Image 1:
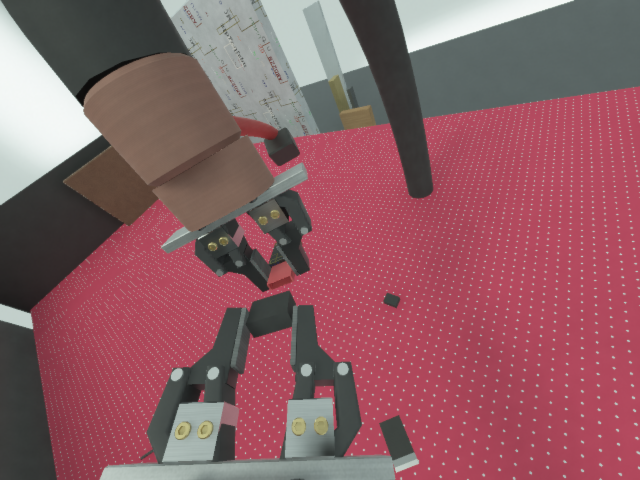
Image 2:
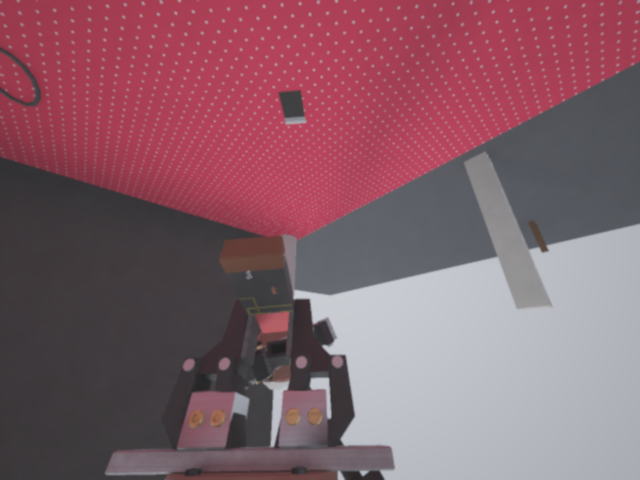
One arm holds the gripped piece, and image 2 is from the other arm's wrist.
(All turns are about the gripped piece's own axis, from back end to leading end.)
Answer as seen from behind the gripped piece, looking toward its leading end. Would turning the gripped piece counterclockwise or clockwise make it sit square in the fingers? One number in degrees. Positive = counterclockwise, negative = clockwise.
-17
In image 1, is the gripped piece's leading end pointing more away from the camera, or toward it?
away
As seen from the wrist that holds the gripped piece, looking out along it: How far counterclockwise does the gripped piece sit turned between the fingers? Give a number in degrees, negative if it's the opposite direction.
17
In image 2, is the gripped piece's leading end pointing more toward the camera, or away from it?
toward
